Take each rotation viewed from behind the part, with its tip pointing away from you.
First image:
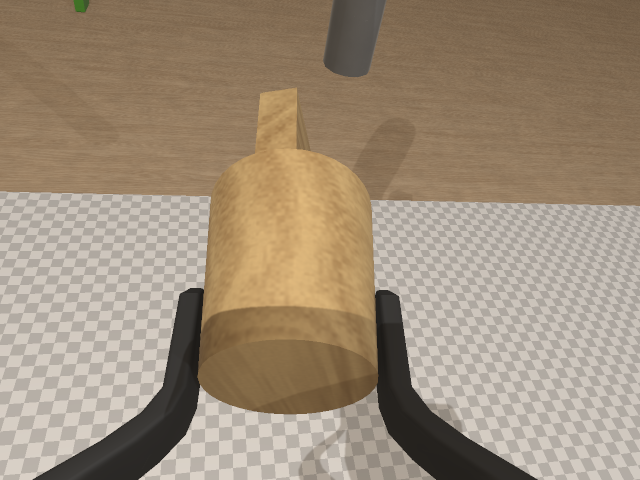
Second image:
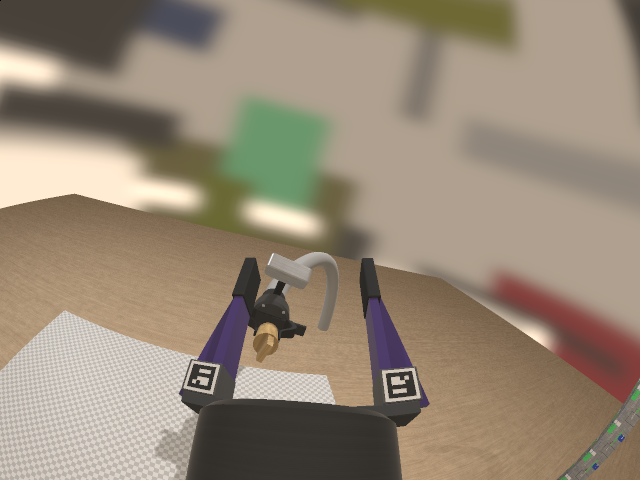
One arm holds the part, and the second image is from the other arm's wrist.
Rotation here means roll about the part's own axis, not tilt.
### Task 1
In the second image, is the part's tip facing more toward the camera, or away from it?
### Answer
Toward

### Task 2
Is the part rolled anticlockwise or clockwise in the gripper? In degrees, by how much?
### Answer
Anticlockwise, 12.0 degrees
